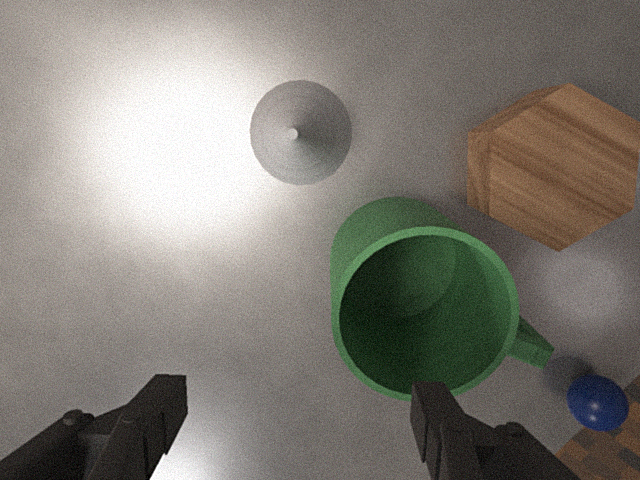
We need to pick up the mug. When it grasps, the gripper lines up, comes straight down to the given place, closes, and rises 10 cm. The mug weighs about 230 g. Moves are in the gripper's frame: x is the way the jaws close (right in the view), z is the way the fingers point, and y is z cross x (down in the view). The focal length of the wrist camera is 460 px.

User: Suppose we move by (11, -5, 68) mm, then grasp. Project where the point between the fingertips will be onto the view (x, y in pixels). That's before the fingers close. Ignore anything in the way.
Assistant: (331, 304)

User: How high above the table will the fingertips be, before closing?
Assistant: 82 mm

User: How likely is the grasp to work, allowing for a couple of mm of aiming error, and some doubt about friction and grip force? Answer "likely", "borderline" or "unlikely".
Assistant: likely

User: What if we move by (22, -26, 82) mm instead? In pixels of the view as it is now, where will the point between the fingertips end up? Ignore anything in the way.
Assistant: (355, 254)

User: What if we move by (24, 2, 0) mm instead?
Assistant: (373, 406)

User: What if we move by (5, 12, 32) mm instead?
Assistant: (316, 379)

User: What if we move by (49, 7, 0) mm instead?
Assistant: (451, 422)

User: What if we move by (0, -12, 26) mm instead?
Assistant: (303, 328)

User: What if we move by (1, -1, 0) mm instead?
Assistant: (301, 395)

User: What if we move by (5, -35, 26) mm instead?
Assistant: (318, 270)

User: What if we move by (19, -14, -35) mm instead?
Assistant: (372, 427)
